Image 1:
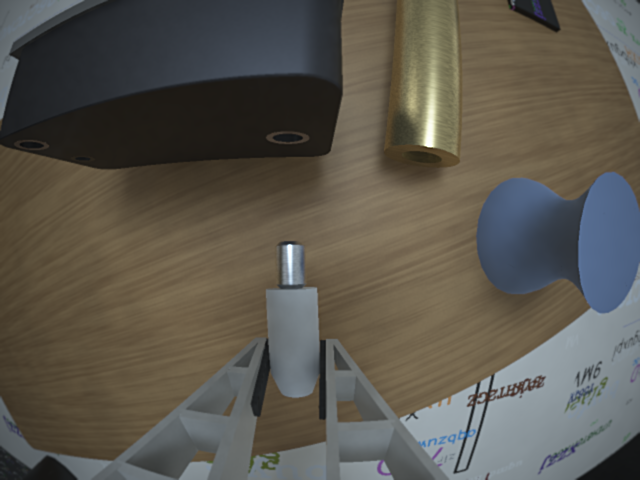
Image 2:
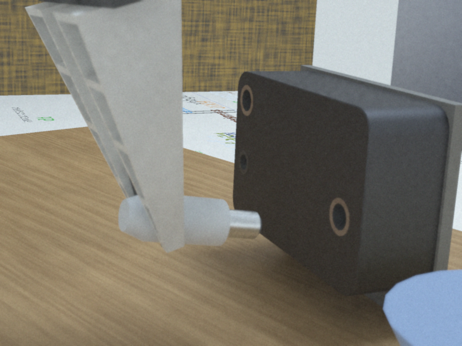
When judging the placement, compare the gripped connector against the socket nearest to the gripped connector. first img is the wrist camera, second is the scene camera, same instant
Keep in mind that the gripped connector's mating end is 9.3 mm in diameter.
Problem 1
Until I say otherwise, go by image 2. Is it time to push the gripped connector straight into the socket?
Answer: Not yet. Tilt the gripped connector's back end 8° toward the bottom of the picture and 5° further from the camera, pivoting on its leading end. Shift the gripped connector 0.8 mm further from the camera. Then slide it straight in.
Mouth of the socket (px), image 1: [287, 137]
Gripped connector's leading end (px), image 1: [289, 242]
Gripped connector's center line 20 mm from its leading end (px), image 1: [292, 308]
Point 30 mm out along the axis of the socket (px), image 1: [286, 234]
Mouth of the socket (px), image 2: [339, 216]
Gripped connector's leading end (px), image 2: [257, 225]
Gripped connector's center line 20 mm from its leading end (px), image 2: [203, 221]
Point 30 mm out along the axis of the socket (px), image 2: [261, 223]
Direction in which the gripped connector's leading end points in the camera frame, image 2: [0.89, 0.10, 0.45]
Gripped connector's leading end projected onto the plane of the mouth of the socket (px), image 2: [340, 217]
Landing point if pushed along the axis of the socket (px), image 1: [290, 137]

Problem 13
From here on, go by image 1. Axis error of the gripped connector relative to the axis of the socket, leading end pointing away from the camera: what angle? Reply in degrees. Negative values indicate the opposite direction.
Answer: 10

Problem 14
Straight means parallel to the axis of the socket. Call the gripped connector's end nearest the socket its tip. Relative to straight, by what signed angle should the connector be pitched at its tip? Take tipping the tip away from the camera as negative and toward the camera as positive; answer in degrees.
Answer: +10°
